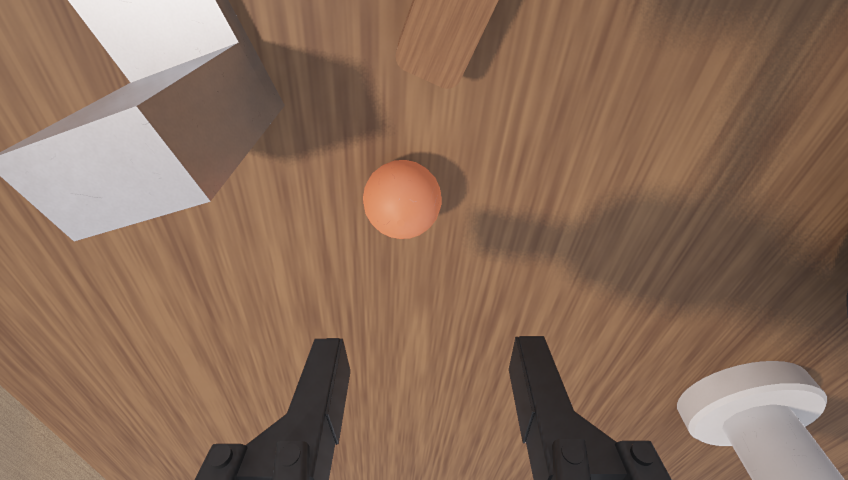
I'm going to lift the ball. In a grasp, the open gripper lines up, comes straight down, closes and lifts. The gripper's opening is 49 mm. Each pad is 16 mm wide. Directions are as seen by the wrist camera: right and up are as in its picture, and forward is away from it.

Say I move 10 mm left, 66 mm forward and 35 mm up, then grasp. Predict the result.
It slips out as the fingers close.
